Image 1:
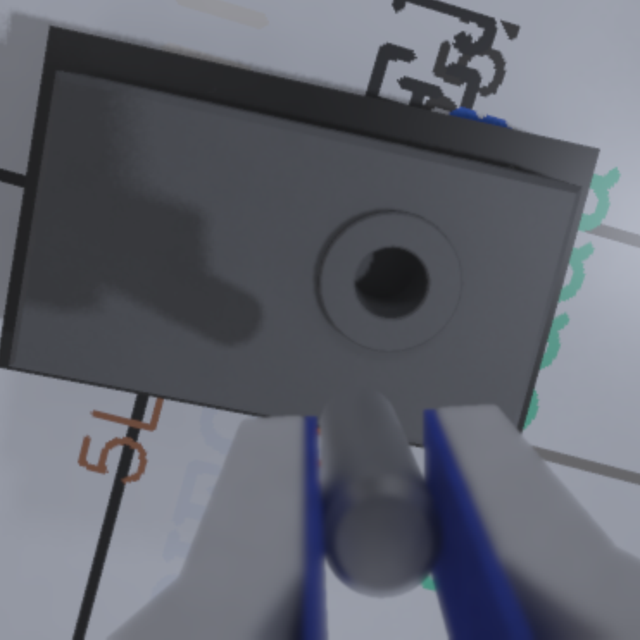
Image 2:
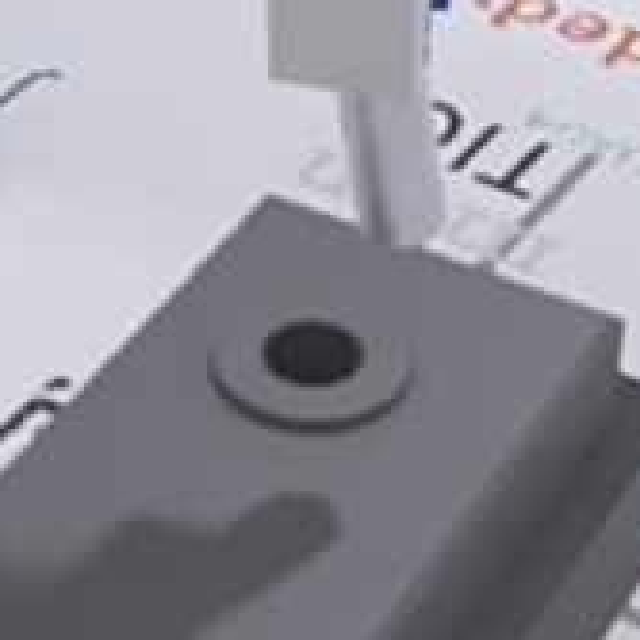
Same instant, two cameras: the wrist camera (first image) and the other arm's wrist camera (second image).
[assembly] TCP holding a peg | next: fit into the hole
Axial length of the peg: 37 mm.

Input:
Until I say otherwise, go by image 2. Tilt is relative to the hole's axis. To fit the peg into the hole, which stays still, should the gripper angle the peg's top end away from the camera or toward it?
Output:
Angle the top end 1.6 degrees toward the camera.
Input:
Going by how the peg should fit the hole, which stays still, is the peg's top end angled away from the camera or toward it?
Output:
The top end is angled 1.6 degrees away from the camera.
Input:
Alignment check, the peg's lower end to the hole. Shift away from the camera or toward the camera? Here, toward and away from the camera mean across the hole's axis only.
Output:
away
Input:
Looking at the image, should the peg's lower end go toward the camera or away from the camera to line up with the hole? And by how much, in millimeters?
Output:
away, 10.2 mm
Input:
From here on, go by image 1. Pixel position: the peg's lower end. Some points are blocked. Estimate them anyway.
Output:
(357, 422)
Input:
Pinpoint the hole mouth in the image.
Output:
(391, 283)
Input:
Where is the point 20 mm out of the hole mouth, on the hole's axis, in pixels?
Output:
(408, 318)
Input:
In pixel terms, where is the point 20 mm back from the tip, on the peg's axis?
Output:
(368, 472)
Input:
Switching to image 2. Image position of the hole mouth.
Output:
(312, 352)
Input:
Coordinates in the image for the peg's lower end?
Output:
(404, 228)
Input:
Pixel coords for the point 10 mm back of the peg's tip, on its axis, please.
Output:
(392, 154)
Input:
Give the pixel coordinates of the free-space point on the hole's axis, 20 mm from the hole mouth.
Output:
(317, 219)
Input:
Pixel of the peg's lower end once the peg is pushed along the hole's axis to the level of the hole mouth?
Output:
(393, 413)
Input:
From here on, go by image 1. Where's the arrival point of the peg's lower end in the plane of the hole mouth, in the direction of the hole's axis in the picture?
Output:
(346, 353)
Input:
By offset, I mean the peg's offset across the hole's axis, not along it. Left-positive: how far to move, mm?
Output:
-10.6 mm
